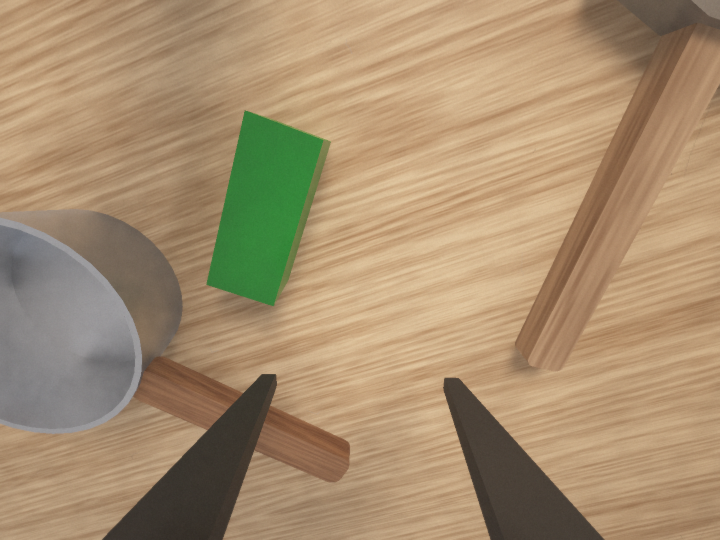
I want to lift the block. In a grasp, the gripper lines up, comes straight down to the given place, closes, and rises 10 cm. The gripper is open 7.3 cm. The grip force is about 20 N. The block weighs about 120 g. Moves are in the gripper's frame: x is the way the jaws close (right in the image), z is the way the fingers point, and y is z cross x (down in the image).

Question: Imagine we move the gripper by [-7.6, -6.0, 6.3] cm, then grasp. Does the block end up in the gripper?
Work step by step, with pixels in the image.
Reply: Open fingertips: [159, 212] and [291, 214]
Their height above the table: 2.0 cm
Way in: a finger hits the block at [283, 216].
Answer: No
